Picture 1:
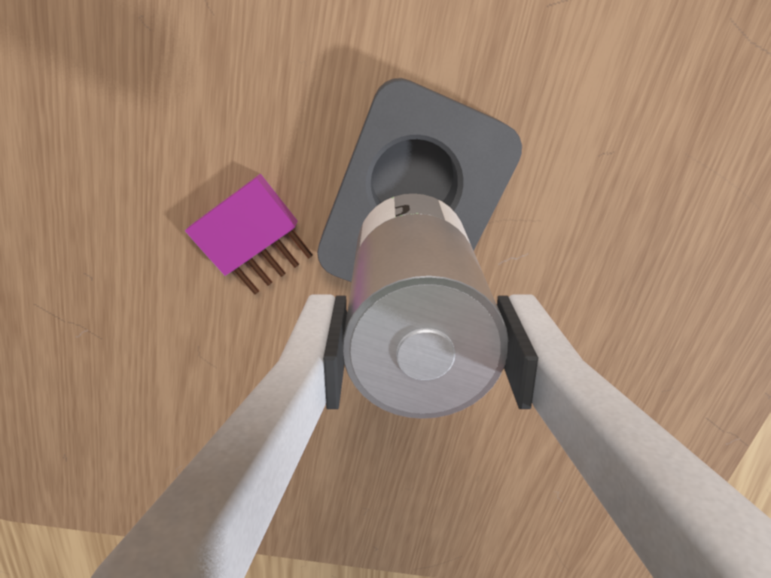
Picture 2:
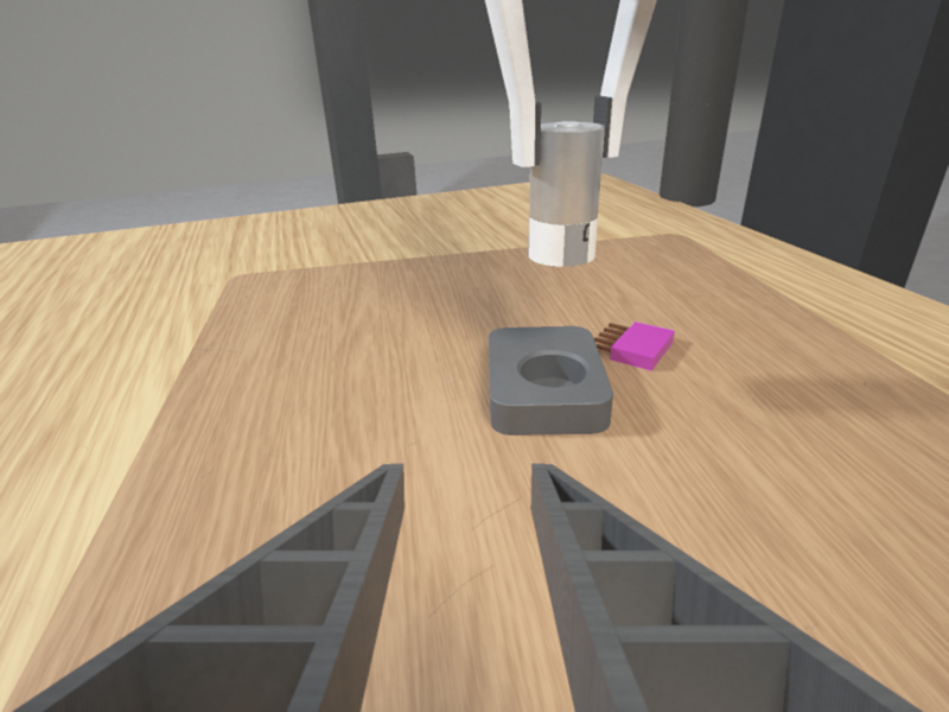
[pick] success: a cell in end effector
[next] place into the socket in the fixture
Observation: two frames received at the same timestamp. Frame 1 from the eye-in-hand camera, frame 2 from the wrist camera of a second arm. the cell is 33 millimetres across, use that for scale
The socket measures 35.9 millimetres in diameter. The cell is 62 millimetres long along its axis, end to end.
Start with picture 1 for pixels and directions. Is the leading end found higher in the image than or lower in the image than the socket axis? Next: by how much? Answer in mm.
Lower, 4.4 mm
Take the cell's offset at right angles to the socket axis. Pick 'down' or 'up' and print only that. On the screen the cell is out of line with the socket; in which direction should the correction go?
up
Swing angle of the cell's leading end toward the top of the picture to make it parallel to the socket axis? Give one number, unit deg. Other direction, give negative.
0
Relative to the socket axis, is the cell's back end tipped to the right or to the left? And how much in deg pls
Left, 1 degree
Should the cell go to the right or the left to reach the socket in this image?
The right
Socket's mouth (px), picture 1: (414, 184)
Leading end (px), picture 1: (411, 246)
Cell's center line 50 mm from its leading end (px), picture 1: (422, 326)
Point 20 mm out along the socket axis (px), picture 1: (417, 197)
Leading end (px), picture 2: (561, 255)
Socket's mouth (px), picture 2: (553, 367)
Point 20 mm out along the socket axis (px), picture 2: (554, 335)
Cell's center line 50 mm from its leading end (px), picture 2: (566, 151)
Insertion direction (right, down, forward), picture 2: [0.04, 0.87, 0.49]
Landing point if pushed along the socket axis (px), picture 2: (556, 362)
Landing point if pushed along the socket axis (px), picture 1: (403, 195)
